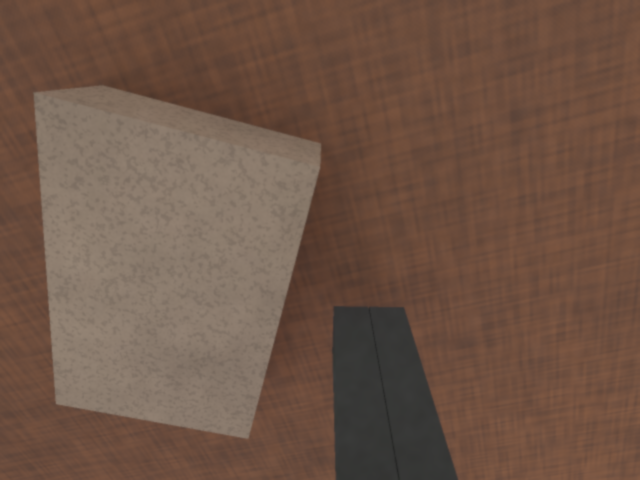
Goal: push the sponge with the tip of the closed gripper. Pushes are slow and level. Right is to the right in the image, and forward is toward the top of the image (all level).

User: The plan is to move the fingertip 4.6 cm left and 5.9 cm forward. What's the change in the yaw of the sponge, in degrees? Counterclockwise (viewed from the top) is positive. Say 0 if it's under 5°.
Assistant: 35

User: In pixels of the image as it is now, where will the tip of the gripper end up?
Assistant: (198, 142)
